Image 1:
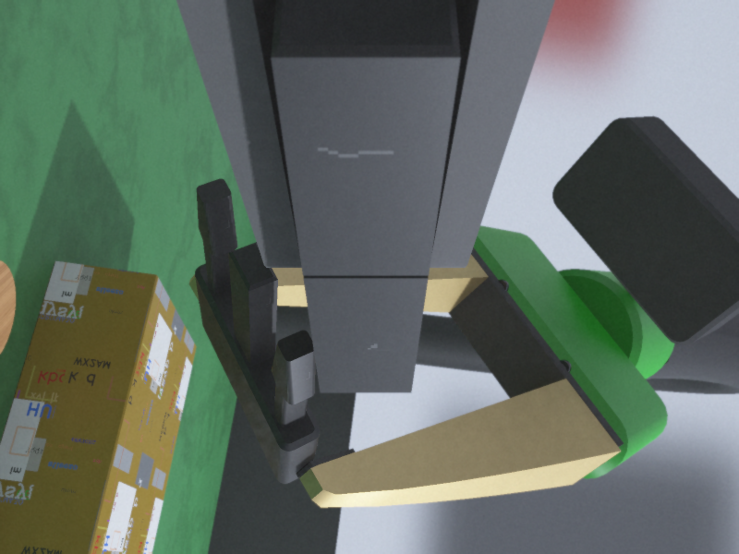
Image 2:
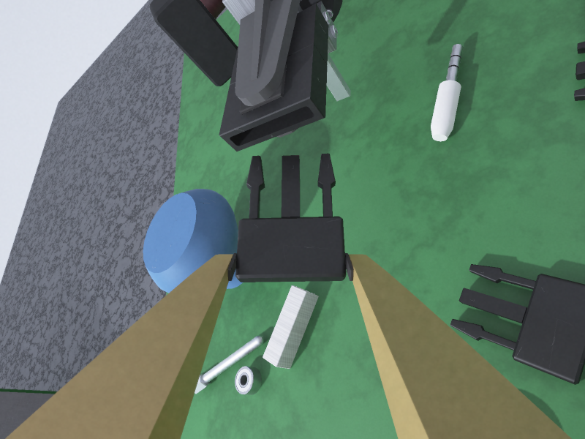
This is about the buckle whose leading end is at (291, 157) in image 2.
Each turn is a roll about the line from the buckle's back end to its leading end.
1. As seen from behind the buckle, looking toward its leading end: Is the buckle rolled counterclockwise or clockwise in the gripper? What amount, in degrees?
3° counterclockwise
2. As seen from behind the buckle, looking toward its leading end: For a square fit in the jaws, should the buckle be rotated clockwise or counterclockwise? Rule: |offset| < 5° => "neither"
neither
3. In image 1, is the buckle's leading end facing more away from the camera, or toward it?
toward
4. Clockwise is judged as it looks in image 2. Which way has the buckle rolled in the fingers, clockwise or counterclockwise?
counterclockwise
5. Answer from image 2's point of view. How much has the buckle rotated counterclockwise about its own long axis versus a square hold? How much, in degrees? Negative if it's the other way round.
3
